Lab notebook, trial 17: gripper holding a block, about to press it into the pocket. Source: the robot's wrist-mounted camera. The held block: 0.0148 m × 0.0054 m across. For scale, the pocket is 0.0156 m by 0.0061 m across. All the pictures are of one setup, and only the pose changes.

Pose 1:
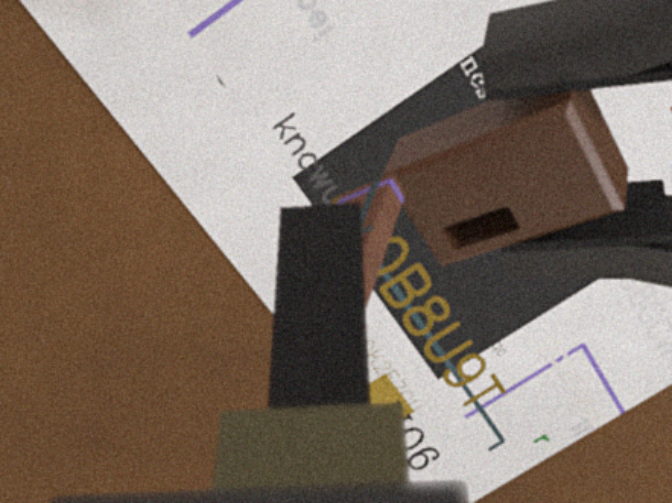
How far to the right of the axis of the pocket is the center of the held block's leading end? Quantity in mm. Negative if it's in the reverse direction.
-23
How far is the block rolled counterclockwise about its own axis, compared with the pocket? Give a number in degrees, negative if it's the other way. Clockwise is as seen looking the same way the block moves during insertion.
-1
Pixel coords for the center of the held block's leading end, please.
(367, 196)

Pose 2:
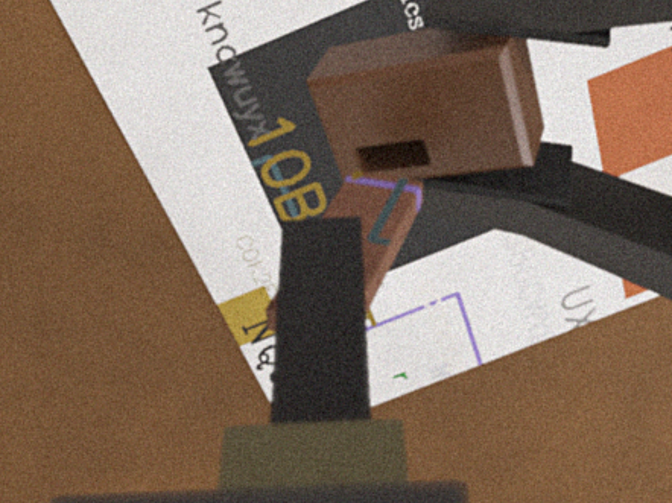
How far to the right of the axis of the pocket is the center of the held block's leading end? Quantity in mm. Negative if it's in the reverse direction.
2
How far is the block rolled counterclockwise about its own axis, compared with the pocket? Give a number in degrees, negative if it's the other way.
-16
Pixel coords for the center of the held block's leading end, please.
(386, 186)

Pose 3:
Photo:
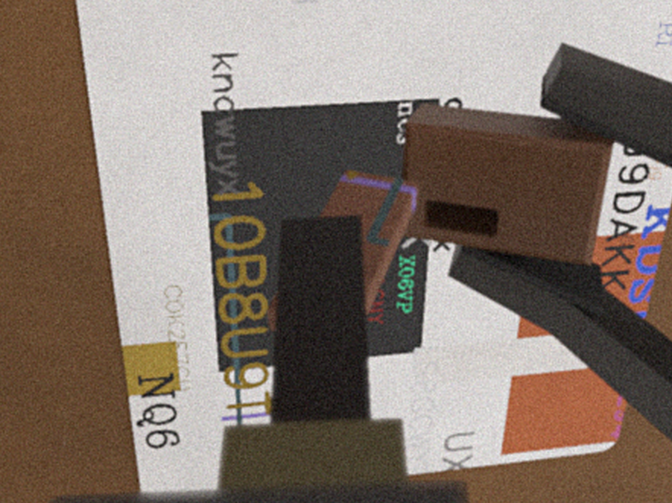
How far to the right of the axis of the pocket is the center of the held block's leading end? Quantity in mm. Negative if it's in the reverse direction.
-14
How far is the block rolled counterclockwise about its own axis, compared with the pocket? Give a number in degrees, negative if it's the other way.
-3
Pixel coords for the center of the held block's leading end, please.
(381, 186)

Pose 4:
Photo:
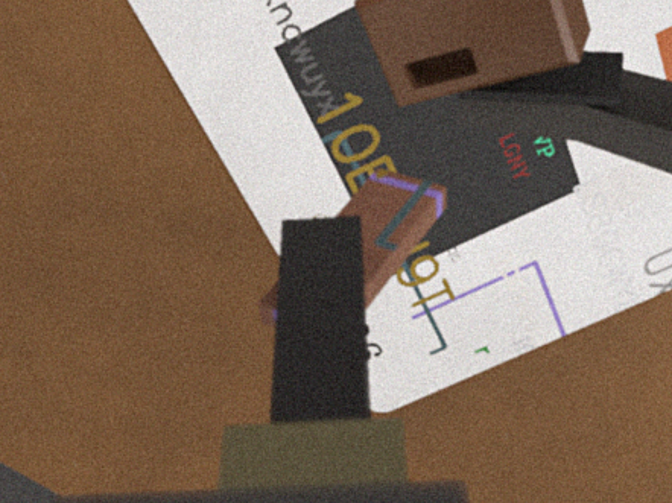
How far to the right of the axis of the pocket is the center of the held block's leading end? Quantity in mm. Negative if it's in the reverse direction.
7
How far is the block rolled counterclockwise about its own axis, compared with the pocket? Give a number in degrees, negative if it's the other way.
-22
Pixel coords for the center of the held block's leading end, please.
(411, 187)

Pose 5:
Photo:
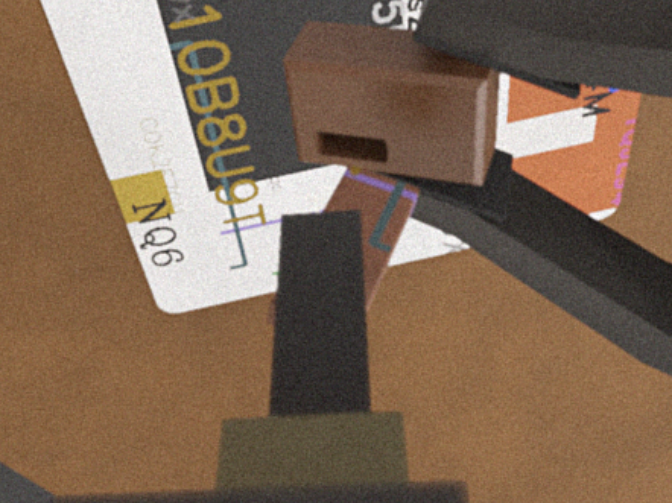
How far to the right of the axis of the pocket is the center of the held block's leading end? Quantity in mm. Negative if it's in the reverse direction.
9
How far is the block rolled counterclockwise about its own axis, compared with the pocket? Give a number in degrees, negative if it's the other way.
-14
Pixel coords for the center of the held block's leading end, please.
(381, 185)

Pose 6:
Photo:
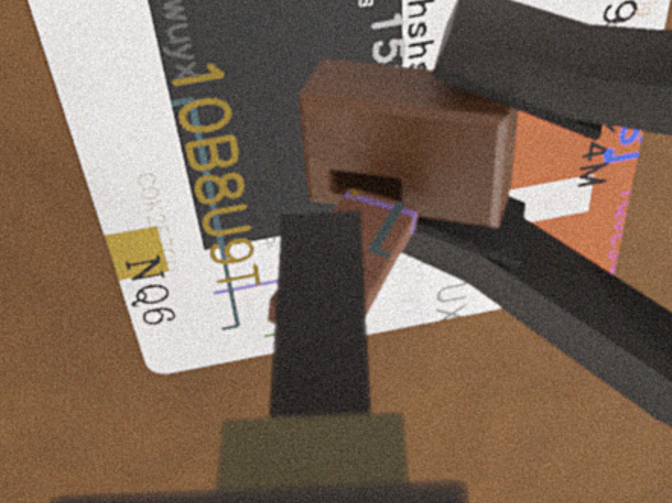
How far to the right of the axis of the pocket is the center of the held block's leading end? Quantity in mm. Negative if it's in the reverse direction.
5
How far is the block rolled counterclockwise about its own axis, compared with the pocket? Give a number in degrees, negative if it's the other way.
-8
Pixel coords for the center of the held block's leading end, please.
(381, 208)

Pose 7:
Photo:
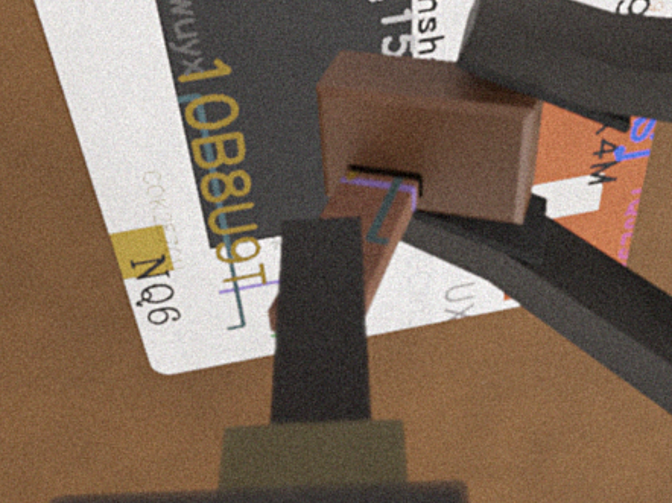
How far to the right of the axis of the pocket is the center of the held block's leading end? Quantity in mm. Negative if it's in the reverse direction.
0
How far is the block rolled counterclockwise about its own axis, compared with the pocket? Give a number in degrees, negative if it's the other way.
0
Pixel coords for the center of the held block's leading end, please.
(381, 186)

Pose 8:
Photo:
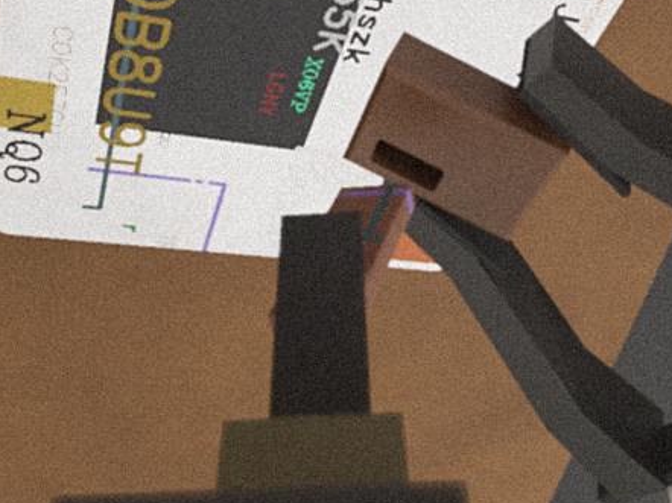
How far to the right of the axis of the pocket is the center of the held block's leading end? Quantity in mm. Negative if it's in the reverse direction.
-3
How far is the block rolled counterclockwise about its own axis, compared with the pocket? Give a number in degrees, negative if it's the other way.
35
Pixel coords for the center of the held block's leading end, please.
(377, 196)
